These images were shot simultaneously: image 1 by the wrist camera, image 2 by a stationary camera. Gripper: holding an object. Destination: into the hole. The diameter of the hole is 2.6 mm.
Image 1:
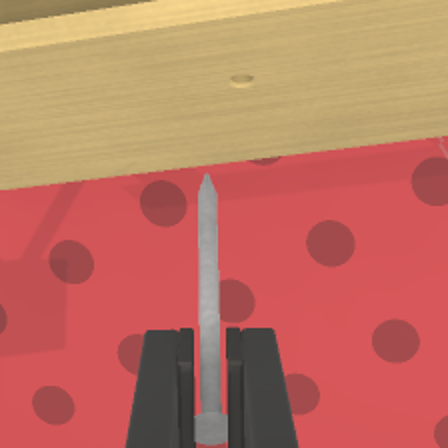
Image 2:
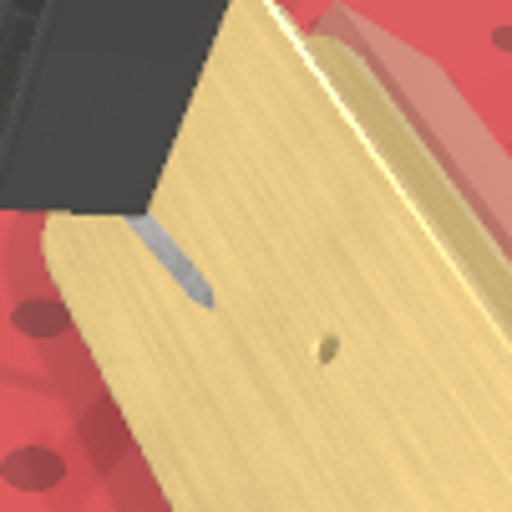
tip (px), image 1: (206, 173)
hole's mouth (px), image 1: (242, 81)
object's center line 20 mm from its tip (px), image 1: (209, 313)
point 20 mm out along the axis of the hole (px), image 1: (245, 250)
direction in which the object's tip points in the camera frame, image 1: [-0.02, -0.85, 0.53]
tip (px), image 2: (215, 309)
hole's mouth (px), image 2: (325, 348)
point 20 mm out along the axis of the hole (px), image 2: (176, 277)
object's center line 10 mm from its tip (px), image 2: (170, 255)
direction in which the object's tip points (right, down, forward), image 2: [0.38, 0.46, 0.81]
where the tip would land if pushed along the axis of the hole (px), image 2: (279, 340)
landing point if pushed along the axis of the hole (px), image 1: (205, 100)
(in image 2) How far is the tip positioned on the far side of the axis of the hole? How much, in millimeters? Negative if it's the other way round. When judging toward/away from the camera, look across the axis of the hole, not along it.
6.3
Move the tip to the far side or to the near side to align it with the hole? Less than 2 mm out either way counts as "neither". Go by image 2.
near side
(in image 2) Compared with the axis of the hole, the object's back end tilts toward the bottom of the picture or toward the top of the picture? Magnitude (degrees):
16° up
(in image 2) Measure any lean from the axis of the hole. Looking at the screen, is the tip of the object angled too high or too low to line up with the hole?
Too low
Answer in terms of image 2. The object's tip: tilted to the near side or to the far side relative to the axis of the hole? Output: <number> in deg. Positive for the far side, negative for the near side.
13
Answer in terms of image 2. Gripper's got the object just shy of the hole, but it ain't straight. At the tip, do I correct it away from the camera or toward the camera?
Toward
